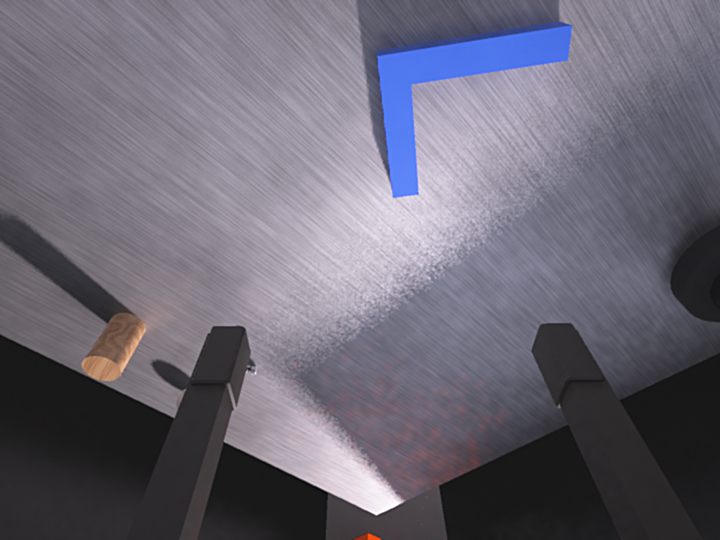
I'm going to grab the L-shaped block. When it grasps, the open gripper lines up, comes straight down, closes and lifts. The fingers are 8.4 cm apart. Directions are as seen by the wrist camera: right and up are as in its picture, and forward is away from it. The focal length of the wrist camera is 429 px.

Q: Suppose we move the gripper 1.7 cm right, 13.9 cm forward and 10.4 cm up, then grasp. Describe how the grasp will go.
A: It's held firmly, and lifts cleanly.
